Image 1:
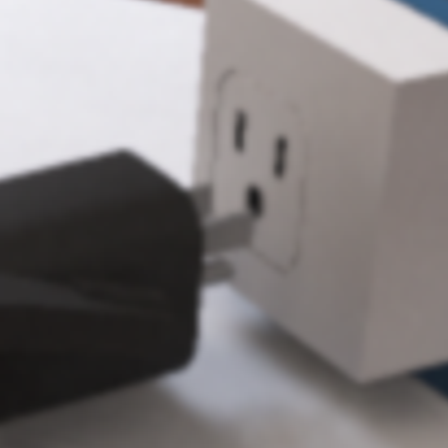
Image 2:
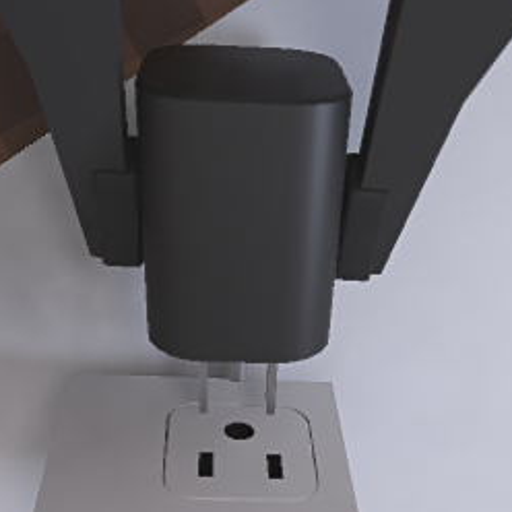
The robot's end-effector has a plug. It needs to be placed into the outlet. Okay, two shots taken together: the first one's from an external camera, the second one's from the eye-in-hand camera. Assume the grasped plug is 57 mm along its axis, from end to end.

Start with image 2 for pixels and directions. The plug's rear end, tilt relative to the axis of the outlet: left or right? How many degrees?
left, 1°

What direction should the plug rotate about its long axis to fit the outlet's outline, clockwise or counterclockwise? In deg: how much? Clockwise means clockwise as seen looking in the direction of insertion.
counterclockwise, 1°

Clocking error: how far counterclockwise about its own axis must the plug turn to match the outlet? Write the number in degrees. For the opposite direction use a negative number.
1

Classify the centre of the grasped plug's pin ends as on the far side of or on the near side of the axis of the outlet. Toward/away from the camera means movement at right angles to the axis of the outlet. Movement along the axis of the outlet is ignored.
far side

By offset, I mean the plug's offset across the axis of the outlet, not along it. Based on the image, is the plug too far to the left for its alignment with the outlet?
Yes
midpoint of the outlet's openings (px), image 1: [257, 171]
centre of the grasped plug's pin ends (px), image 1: [230, 238]
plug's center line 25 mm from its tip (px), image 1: [110, 270]
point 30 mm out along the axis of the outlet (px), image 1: [111, 202]
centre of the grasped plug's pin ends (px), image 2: [236, 392]
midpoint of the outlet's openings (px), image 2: [239, 448]
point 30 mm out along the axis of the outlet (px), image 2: [248, 302]
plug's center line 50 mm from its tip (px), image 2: [242, 119]
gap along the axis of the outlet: 5.0 mm
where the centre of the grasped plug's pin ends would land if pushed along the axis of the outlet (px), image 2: [235, 413]
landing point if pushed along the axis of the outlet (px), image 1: [253, 233]

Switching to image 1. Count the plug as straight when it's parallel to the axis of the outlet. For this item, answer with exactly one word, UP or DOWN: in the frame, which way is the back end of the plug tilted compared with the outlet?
DOWN

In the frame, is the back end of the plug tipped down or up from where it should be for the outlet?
down
